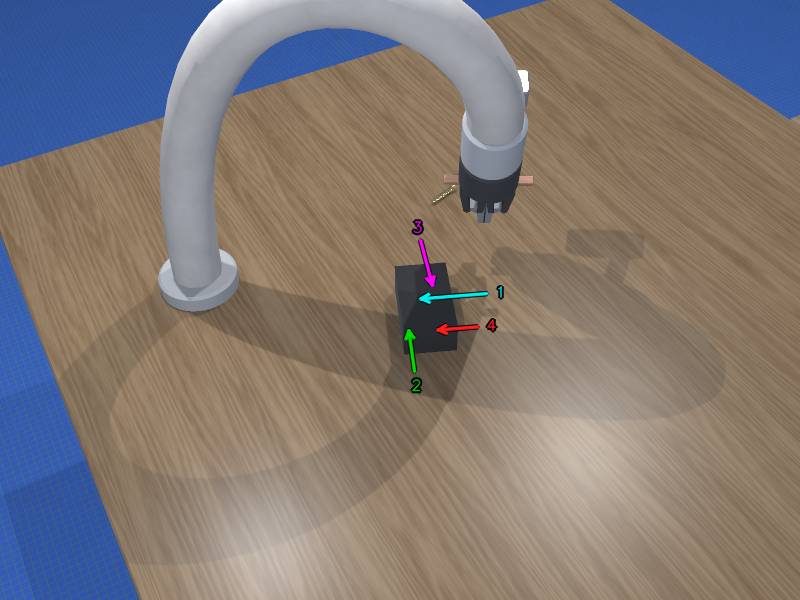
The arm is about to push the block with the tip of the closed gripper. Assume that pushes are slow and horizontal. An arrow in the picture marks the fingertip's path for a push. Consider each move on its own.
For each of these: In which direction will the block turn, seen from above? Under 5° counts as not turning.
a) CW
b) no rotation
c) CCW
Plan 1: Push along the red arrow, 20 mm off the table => a
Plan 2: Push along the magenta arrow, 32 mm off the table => a
